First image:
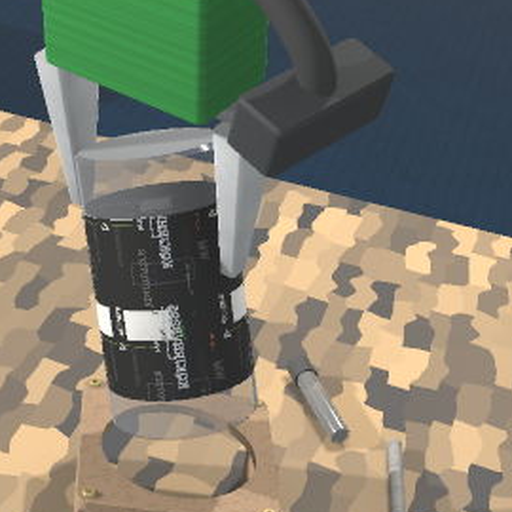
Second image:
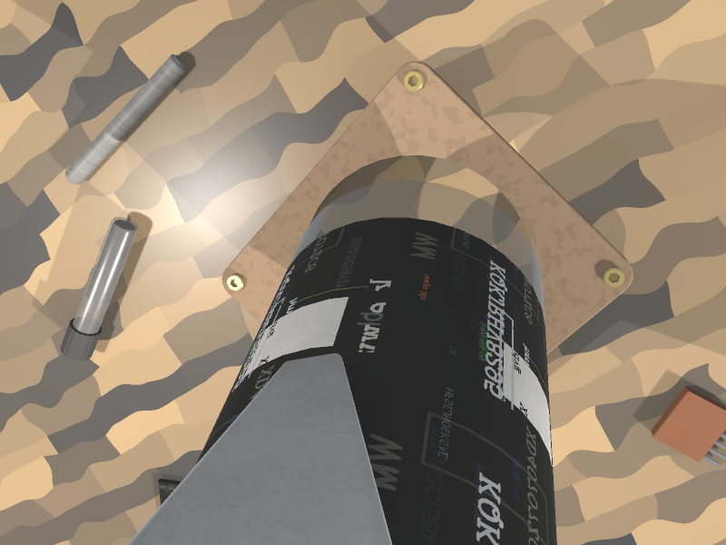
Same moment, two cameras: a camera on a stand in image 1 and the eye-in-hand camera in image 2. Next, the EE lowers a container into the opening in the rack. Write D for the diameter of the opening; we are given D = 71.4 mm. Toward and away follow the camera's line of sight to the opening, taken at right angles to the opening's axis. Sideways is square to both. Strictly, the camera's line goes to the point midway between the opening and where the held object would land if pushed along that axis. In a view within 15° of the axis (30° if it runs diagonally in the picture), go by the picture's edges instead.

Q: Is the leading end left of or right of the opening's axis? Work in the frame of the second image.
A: Right

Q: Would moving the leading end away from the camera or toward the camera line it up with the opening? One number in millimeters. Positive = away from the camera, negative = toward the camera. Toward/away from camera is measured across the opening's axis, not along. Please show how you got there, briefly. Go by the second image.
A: The second image: leading end at (415, 285), opening at (414, 273)
The first image: leading end at (185, 413), opening at (178, 449)
Let g be the gap along the axis, d the offset away from the second image's camera, and s the offset to the right in the second image
s ≈ 2.0 mm
In the second image it looks 2.5 mm out along the axis: 0.32 g + 0.95 d - 0.02 s = 2.5
In the first image it looks 16.2 mm out along the axis: 0.81 g + 0.53 d - 0.23 s = 16.2
Solving: g = 24.1 mm, d = -5.5 mm
Answer: +5.5

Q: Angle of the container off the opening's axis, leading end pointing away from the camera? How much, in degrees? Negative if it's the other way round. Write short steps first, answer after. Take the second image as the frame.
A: If it were straight, the container would be seen about 19° from end-on
It's seen about 38° from end-on
Its tail end leans 38 - 19 = 19° away from the camera, so its leading end points toward the camera
Answer: -19

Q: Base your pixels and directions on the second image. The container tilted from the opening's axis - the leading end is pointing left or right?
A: Left

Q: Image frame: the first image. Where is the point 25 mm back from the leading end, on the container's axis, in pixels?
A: (178, 360)

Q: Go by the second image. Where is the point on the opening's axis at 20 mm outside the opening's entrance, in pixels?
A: (402, 293)

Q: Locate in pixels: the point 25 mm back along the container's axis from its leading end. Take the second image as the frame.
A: (402, 349)

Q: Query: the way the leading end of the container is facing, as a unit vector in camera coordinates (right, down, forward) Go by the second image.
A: [0.19, -0.59, 0.78]

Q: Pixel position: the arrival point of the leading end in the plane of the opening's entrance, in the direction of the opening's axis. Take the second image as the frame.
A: (427, 262)

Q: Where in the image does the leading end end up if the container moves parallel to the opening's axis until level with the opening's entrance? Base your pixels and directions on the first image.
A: (177, 456)

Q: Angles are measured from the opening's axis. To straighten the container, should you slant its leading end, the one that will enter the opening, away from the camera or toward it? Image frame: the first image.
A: away

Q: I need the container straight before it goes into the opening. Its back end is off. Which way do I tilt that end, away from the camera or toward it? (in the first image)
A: Toward the camera.

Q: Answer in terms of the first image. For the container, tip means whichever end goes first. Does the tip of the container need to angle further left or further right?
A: Further left

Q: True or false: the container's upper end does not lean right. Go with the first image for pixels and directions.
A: true
